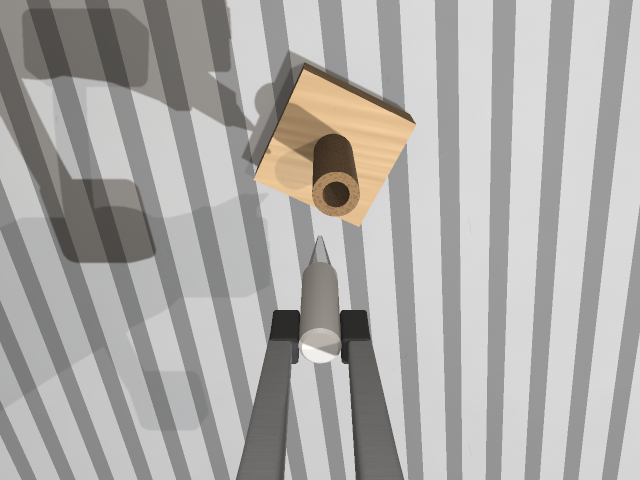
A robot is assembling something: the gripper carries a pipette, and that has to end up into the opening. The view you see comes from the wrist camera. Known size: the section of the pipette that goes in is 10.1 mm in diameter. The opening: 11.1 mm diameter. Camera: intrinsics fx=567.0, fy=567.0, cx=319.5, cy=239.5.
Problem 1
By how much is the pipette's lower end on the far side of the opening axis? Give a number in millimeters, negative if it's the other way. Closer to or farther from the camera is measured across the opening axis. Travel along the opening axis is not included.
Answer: 15.2
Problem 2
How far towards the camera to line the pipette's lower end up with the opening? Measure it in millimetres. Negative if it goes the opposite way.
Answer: 15.2
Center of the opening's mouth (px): (336, 194)
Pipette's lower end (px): (320, 237)
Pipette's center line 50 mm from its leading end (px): (320, 303)
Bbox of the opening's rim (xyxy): [322, 181, 349, 207]
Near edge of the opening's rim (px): (335, 181)
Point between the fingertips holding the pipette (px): (320, 321)
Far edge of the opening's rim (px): (336, 207)
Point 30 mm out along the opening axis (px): (338, 224)
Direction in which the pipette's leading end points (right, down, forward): [0.00, -0.43, 0.90]
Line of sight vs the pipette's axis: 25°
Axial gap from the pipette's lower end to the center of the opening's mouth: 7.9 mm
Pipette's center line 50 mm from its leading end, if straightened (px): (320, 303)
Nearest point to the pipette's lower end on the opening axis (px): (336, 201)
